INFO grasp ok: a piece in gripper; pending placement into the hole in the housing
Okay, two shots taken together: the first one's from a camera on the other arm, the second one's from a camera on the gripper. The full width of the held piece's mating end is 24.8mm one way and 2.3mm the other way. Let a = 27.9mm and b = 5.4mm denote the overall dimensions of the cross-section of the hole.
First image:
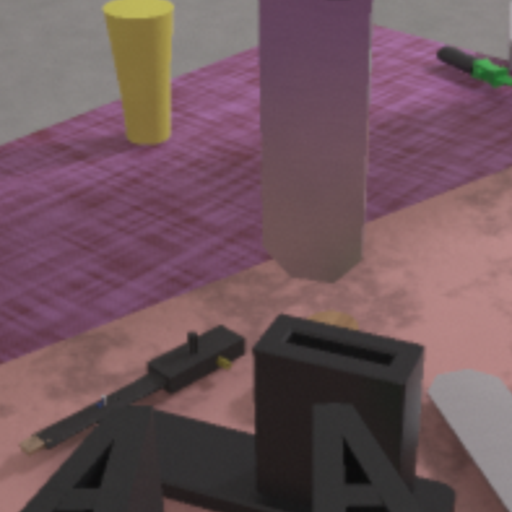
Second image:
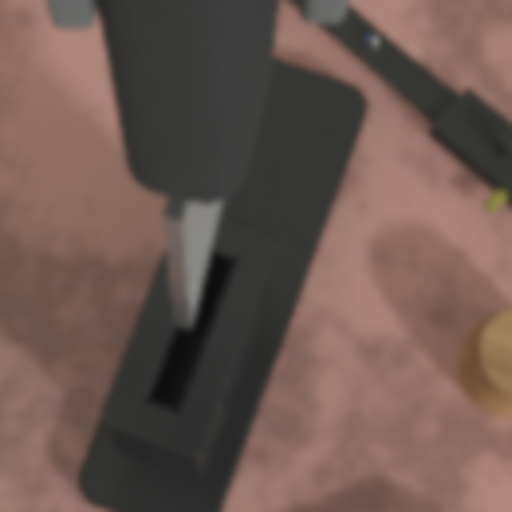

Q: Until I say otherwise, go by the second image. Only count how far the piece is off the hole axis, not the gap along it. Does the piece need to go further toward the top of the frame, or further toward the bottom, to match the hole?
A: Further toward the bottom
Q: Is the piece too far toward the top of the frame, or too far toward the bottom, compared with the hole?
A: Too far toward the top
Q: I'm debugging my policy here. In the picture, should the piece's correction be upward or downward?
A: Downward
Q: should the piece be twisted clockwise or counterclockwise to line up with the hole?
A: clockwise
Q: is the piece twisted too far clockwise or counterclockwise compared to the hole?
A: counterclockwise
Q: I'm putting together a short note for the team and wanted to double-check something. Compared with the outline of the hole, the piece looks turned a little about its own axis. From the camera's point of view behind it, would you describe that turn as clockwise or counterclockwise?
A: Counterclockwise
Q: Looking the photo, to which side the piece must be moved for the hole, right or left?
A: Left
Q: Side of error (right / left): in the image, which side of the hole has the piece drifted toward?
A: Right
